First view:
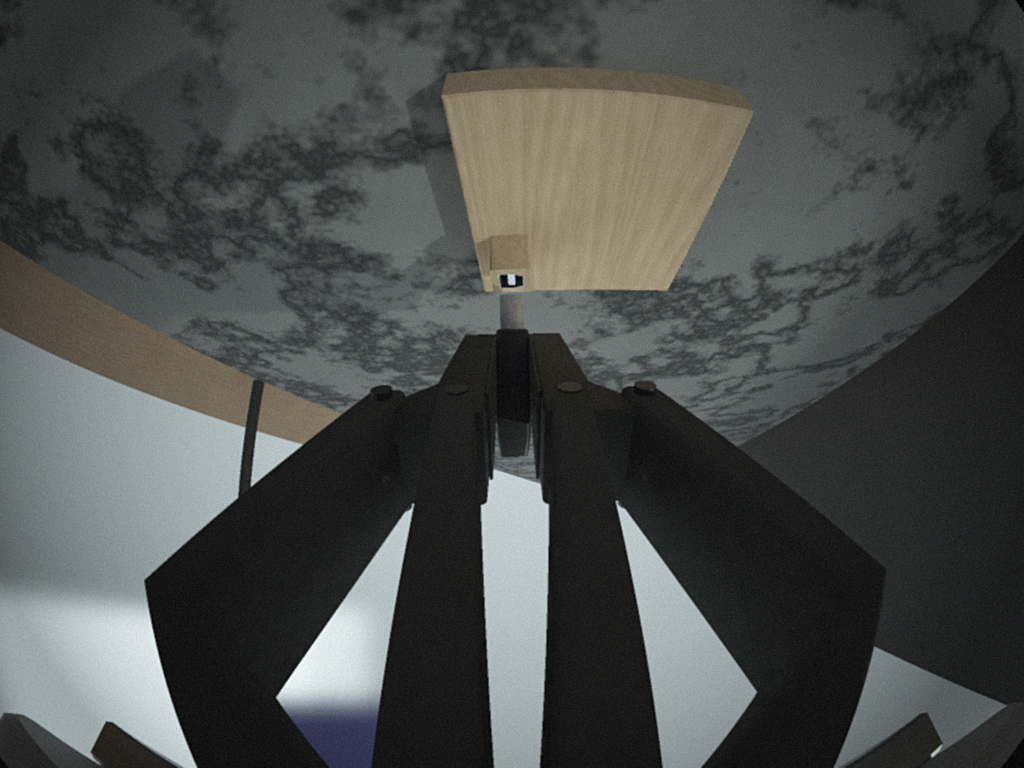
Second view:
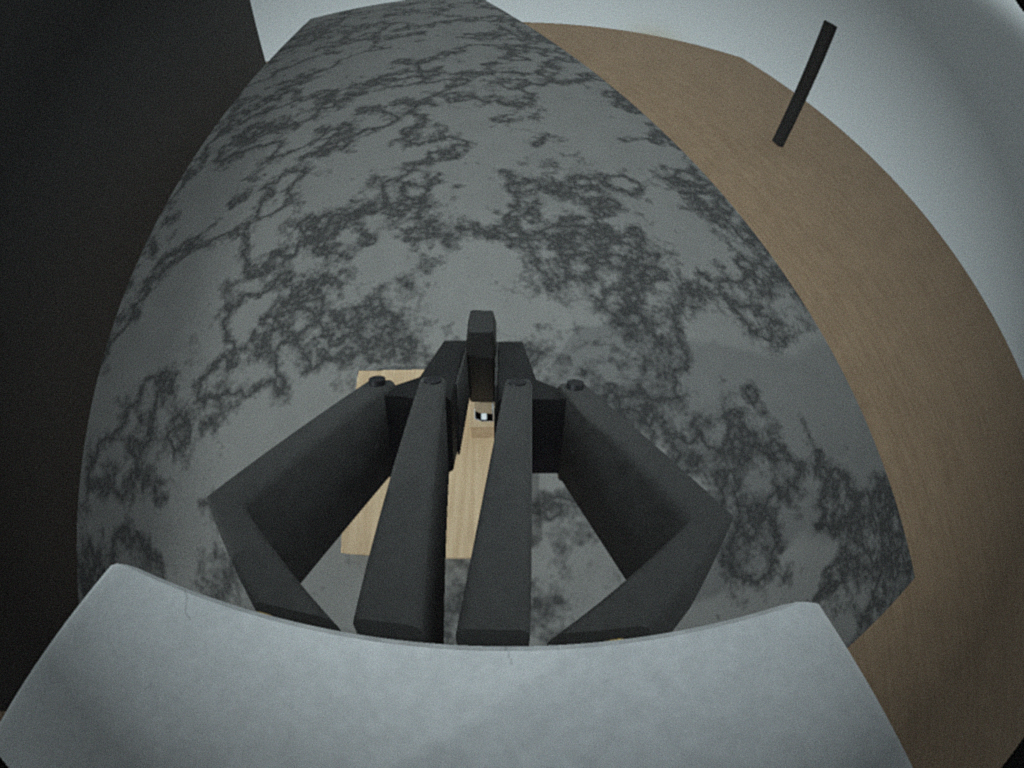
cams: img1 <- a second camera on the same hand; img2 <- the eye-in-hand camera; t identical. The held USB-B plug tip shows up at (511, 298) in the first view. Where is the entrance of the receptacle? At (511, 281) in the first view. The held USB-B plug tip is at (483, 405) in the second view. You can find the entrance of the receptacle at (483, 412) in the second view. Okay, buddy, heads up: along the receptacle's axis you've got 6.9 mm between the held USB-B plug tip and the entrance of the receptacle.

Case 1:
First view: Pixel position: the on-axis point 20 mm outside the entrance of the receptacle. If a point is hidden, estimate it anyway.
(511, 335)

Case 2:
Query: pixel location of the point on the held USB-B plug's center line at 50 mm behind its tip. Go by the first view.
(514, 454)

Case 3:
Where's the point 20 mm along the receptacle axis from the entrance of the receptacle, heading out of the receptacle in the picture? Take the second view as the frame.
(483, 392)

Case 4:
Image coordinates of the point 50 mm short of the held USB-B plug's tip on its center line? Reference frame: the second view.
(481, 321)

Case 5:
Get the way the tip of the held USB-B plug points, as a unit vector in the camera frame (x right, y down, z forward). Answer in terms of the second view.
[-0.02, 0.61, 0.79]

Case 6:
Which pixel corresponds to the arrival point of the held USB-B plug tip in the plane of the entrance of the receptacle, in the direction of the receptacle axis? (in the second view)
(483, 412)

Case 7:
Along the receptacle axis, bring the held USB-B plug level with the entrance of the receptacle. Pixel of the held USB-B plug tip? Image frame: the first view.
(511, 281)

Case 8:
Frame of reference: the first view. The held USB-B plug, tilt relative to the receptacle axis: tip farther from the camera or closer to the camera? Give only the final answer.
closer

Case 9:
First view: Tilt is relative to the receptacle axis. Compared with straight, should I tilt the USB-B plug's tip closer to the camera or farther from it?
Farther from the camera.

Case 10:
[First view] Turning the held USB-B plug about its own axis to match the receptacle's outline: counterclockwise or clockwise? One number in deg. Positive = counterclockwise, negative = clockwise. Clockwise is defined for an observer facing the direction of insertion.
3

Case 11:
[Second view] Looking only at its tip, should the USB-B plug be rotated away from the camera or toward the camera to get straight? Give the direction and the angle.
Away from the camera, 10°

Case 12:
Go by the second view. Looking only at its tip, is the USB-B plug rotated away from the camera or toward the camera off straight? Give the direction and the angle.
Toward the camera, 10°

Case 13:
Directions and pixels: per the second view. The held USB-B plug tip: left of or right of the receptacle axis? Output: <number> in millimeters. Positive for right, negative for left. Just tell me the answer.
0.0
